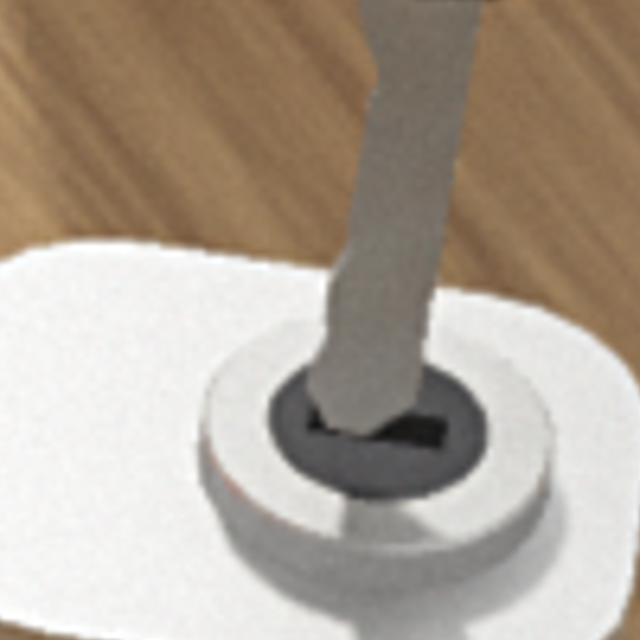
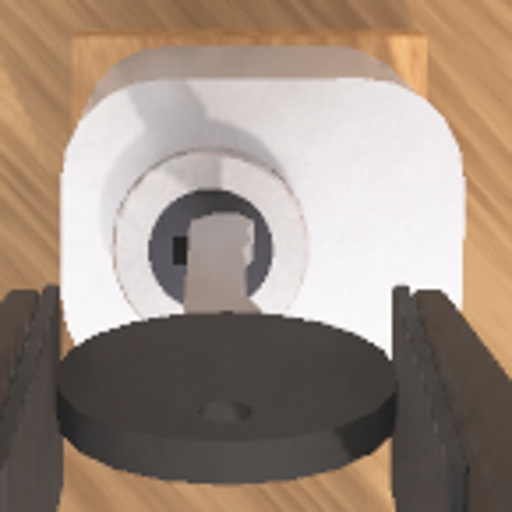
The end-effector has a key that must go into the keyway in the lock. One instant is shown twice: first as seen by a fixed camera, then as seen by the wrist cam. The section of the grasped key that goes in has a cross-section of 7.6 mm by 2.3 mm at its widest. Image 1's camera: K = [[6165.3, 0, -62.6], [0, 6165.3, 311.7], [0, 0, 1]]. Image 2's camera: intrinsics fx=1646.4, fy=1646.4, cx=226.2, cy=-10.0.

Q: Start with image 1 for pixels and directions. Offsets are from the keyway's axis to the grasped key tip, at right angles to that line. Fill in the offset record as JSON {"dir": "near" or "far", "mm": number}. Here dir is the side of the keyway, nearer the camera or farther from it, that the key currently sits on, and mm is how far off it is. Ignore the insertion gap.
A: {"dir": "near", "mm": 3.6}
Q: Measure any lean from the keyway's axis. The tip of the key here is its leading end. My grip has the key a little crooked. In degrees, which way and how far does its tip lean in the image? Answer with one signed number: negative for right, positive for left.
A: 1.6°
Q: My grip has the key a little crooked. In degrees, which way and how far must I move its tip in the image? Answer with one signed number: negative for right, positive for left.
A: -1.6°
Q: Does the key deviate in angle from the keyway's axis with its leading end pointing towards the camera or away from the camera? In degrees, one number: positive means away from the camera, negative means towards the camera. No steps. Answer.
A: -4.8
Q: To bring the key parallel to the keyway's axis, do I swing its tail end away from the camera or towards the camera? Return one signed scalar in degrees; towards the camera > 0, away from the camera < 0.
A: 4.8
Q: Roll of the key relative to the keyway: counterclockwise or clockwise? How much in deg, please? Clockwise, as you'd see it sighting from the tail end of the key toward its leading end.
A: 0.0 degrees
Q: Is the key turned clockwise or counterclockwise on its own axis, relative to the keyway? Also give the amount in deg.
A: 0.0 degrees
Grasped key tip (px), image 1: (348, 420)
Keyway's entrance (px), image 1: (378, 425)
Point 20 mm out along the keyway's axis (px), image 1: (409, 174)
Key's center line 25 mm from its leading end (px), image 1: (402, 79)
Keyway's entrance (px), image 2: (210, 250)
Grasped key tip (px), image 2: (226, 223)
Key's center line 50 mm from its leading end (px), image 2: (226, 412)
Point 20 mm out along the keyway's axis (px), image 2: (214, 296)
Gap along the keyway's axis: 3.3 mm
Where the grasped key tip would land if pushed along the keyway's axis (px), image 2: (225, 217)
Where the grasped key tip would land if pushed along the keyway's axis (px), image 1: (343, 461)
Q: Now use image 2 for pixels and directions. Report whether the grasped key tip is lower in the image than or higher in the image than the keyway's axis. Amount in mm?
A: Higher, 3.6 mm
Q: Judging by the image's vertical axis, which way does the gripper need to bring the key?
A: Down
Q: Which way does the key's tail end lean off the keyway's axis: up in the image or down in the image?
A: Down
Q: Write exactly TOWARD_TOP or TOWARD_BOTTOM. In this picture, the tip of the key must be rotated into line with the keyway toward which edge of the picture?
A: TOWARD_BOTTOM
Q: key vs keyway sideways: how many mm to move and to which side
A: 1.6 mm, left
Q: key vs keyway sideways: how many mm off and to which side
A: 1.6 mm, right
